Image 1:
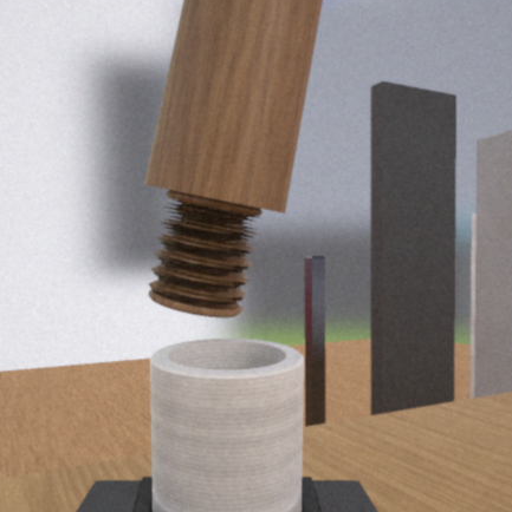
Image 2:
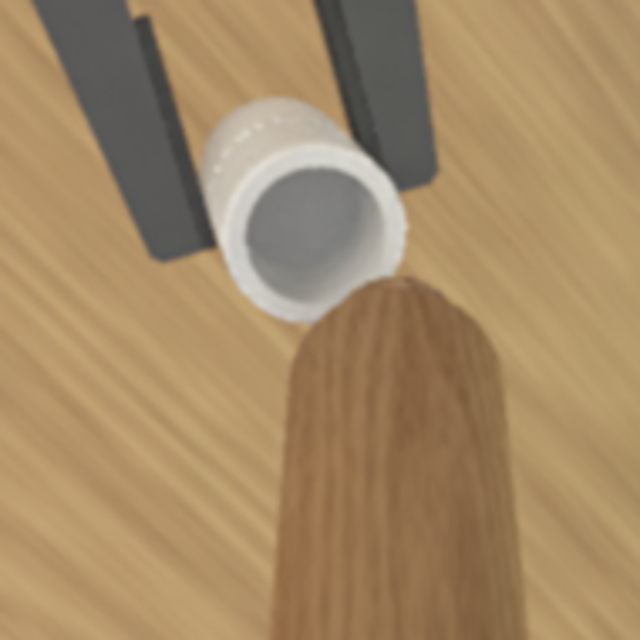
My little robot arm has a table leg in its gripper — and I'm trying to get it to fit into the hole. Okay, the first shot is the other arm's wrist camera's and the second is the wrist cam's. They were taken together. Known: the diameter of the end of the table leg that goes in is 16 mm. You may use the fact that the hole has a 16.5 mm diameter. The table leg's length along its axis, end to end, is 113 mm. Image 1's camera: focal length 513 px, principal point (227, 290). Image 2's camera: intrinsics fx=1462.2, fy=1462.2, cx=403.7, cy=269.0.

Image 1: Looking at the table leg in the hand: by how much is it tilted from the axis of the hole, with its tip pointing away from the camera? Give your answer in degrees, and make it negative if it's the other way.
3

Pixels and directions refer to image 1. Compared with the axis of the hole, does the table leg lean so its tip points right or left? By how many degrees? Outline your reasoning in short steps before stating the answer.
Tip at (194, 304)
30 mm back along its center line: (231, 117)
If it were straight, that would be at (193, 115)
The difference has a component of 38.0 px right
At about 6.45 px/mm, that's 38.0 / 6.45 = 5.9 mm
Its tail end leans asin(5.9 / 30) = 11° that way, so its tip points left
Answer: 11° left

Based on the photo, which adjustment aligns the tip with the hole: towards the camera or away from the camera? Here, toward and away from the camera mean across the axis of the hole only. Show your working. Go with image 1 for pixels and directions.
Image 1: tip at (194, 304), hole at (227, 353)
Image 2: tip at (395, 338), hole at (316, 236)
Let g be the gap along the axis, d the offset away from image 1's camera, and s the offset to the right in image 1
s ≈ -4.9 mm
In image 1 it looks 7.9 mm out along the axis: 0.97 g + 0.24 d + 0.01 s = 7.9
In image 2 it looks 14.8 mm out along the axis: 0.29 g + 0.93 d - 0.24 s = 14.8
Solving: g = 5.0 mm, d = 13.1 mm
Answer: towards

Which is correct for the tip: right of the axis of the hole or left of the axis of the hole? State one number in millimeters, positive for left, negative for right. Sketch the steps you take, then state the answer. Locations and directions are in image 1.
Tip at (194, 304), hole at (227, 353)
Gap along the axis ≈ 5.0 mm
Pushed straight in, it lands at (194, 334)
Its miss has a component of 32.0 px left
Scale that way ≈ 6.59 px/mm
Offset = 32.0 / 6.59 = 4.9 mm
Answer: 4.9

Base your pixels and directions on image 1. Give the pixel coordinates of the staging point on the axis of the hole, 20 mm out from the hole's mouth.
(227, 208)

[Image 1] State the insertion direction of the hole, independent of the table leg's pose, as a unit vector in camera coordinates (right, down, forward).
[0.00, 0.99, 0.12]

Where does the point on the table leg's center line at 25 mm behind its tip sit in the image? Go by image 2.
(396, 418)

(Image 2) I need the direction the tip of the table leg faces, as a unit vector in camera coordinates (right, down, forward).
[-0.01, -0.27, 0.96]

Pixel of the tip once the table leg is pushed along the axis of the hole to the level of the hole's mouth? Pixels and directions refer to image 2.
(387, 325)

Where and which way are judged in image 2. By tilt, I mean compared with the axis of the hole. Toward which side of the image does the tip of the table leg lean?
Right

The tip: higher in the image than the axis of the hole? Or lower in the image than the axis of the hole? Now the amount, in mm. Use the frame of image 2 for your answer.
11.4 mm lower

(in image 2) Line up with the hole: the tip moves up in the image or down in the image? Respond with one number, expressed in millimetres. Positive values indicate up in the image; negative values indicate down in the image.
11.4
